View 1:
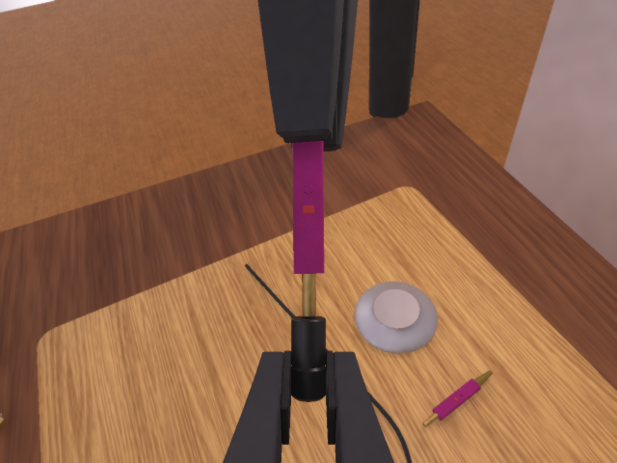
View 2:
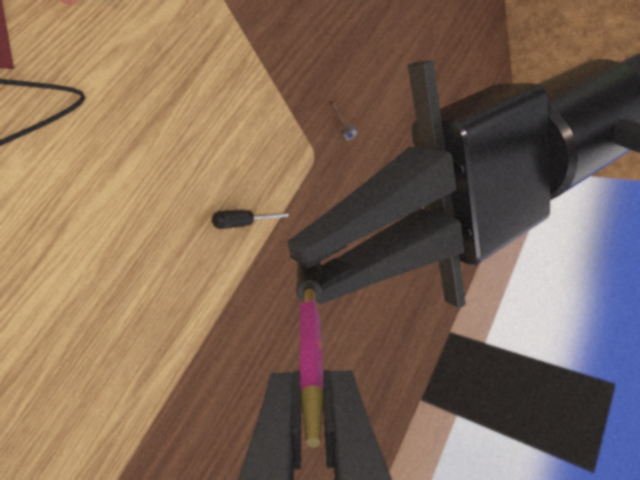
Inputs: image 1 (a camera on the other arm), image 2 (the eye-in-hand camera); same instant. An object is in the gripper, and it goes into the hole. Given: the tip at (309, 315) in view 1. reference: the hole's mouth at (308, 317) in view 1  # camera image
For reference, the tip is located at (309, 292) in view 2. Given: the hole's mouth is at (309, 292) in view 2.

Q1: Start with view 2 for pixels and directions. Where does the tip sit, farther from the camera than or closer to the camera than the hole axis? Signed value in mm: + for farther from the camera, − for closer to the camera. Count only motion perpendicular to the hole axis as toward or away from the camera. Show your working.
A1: View 2: tip at (309, 292), hole at (309, 292)
View 1: tip at (309, 315), hole at (308, 317)
Let g be the gap along the axis, d the offset away from view 2's camera, and s the offset to the right in view 2
s ≈ 0.1 mm
In view 2 it looks 0.2 mm out along the axis: 0.55 g + 0.84 d = 0.2
In view 1 it looks 0.7 mm out along the axis: 0.99 g + 0.03 d - 0.14 s = 0.7
Solving: g = 0.7 mm, d = -0.2 mm
Answer: -0.2
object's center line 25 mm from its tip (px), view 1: (308, 234)
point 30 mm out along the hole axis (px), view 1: (308, 220)
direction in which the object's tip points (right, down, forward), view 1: [0.01, 1.00, -0.05]
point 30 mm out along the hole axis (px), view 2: (310, 339)
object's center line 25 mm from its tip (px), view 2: (310, 331)
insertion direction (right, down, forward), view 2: [-0.03, -0.45, 0.89]
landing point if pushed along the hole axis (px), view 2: (309, 291)
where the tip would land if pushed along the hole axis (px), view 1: (309, 317)
